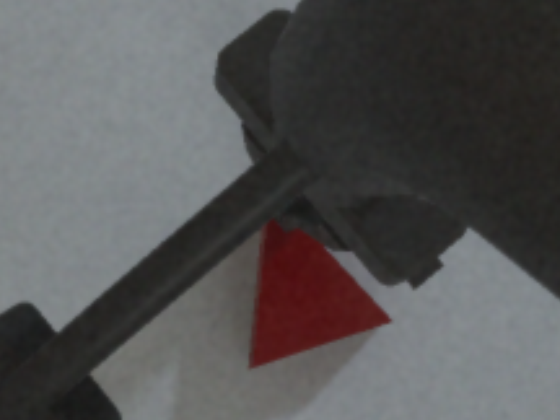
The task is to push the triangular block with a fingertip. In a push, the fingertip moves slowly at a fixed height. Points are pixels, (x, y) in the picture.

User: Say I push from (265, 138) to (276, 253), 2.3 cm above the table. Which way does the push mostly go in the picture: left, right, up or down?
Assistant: down

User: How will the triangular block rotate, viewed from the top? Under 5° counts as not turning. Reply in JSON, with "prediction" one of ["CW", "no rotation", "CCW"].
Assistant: {"prediction": "CCW"}
